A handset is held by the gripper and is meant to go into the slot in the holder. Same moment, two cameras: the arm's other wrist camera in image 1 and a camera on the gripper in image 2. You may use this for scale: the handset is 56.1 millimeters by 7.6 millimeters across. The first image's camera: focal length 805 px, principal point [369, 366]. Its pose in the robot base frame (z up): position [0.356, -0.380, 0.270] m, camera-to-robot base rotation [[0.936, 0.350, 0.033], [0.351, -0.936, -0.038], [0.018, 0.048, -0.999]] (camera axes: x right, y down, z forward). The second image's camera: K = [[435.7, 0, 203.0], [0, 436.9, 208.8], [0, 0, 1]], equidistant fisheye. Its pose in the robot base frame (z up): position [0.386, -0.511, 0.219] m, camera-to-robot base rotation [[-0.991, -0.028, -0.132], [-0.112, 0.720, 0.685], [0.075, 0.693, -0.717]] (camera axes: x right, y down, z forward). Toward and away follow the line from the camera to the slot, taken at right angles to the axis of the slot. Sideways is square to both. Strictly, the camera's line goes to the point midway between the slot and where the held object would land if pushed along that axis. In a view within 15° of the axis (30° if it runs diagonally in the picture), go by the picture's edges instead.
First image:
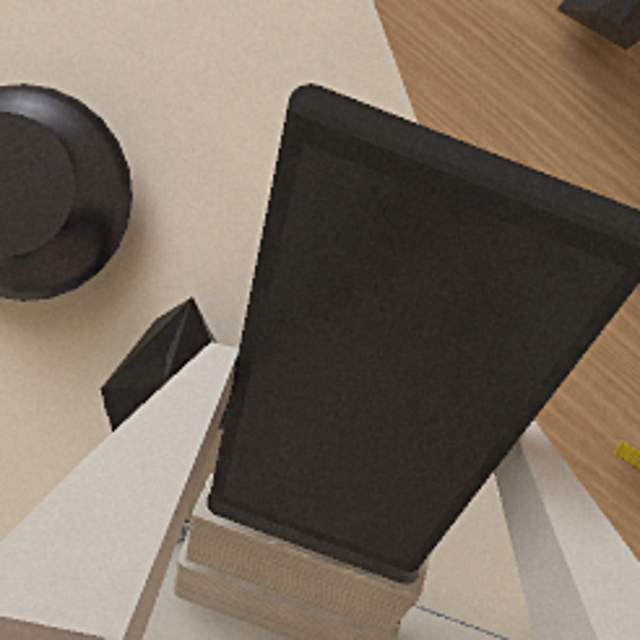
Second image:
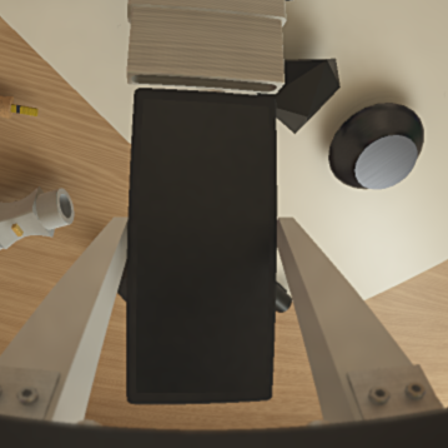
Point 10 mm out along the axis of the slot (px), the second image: [204, 106]
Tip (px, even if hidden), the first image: [316, 525]
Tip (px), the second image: [206, 93]
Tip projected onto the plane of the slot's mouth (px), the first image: [313, 532]
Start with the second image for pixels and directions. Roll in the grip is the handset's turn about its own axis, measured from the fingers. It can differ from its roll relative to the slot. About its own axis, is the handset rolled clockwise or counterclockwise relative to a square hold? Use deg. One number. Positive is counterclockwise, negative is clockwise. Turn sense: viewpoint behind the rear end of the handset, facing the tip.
-7.8
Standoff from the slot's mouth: 4 mm
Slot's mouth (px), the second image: [205, 82]
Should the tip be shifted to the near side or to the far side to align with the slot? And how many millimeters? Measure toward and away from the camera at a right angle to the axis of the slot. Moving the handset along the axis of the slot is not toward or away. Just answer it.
0 mm
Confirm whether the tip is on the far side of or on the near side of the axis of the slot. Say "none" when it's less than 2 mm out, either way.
none
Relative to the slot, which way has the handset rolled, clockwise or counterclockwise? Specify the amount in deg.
0.0°
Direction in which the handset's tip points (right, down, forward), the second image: [0.02, -1.00, 0.09]
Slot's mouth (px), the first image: [314, 533]
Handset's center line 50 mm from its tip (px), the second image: [203, 221]
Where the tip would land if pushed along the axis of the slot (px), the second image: [206, 83]
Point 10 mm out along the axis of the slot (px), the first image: [322, 516]
